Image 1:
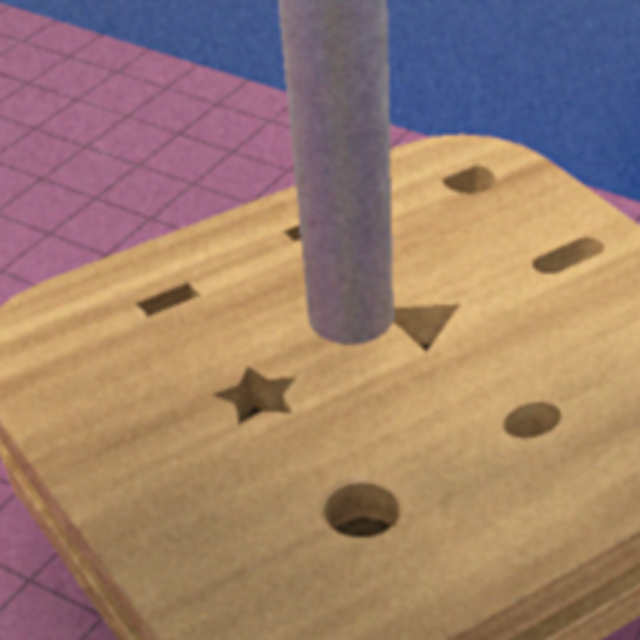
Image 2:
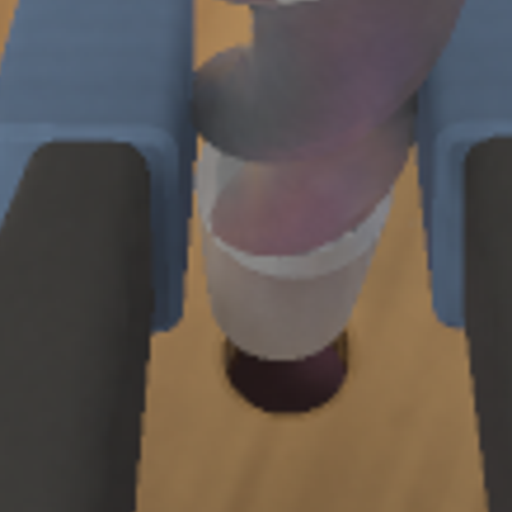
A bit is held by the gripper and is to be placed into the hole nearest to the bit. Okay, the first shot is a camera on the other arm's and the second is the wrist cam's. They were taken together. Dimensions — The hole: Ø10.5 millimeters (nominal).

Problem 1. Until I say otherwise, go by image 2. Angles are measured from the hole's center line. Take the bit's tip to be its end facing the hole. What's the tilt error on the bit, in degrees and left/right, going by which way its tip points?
2° left
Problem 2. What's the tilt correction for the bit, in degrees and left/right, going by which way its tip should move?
2° right
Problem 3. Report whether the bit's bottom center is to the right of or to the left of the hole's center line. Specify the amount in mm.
0.0 mm
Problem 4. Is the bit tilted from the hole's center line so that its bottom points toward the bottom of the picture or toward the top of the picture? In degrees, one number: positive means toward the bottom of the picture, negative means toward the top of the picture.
-2
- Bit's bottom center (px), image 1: (351, 322)
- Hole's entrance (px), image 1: (361, 506)
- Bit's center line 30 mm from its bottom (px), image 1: (338, 87)
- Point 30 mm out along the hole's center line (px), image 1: (352, 332)
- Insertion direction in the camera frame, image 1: [-0.01, 0.64, 0.77]
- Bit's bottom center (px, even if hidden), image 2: (281, 291)
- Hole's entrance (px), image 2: (286, 353)
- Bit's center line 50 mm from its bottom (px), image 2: (296, 164)
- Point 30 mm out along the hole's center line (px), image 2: (282, 295)
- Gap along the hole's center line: 31.5 mm
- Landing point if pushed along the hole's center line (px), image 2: (286, 353)
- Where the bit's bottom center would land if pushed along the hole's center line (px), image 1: (361, 506)
